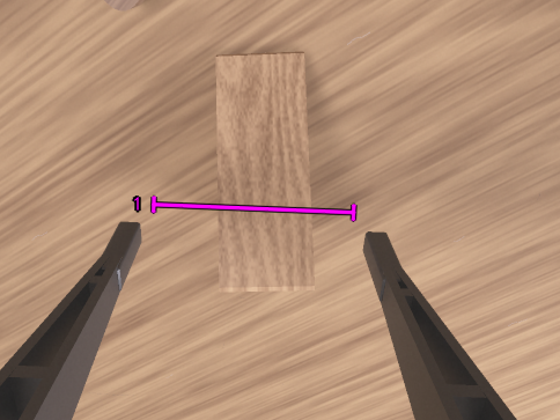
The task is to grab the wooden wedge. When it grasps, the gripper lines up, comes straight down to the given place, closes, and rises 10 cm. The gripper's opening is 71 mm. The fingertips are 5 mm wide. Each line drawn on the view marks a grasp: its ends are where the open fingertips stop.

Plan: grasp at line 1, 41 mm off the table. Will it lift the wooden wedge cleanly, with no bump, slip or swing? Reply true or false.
false
